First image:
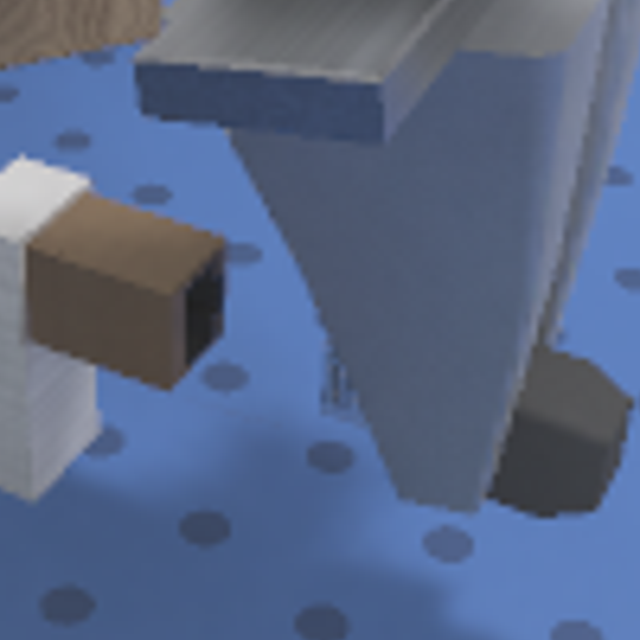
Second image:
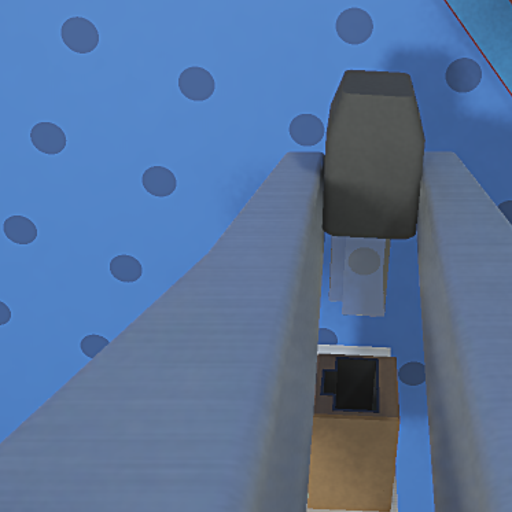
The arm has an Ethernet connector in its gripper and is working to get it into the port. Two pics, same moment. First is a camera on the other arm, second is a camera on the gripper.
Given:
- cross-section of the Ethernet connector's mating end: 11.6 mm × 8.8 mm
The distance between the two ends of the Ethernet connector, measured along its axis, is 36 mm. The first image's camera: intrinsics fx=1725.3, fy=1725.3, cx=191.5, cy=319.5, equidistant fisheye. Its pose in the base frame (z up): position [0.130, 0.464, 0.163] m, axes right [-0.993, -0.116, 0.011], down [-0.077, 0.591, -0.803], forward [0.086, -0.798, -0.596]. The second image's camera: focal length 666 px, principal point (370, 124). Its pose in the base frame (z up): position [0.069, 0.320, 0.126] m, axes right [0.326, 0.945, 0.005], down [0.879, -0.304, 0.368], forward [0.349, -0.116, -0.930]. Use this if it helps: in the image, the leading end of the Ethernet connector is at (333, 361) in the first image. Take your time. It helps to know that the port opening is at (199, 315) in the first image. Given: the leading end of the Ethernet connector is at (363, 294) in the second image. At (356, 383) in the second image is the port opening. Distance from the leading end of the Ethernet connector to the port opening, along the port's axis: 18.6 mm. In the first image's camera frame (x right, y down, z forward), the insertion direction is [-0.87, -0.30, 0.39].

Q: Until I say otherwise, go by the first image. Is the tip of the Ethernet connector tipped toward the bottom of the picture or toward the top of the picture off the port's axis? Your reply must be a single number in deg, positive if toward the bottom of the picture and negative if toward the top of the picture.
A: 0.2

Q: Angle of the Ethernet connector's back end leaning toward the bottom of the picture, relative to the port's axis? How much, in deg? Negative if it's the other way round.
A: -0.2

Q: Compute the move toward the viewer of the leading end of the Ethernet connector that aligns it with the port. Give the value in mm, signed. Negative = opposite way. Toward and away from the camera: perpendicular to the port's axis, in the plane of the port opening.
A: 0

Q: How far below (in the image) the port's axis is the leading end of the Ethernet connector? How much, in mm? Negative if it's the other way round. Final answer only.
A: 0
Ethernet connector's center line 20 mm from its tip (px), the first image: (485, 412)
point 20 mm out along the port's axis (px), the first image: (344, 364)
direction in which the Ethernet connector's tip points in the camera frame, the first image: [-0.87, -0.30, 0.39]
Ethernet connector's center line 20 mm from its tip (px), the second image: (370, 184)
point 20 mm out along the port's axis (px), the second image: (363, 286)
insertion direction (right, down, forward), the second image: [-0.06, 0.93, 0.37]
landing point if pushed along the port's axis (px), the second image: (356, 383)
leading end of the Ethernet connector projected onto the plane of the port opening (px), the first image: (199, 315)
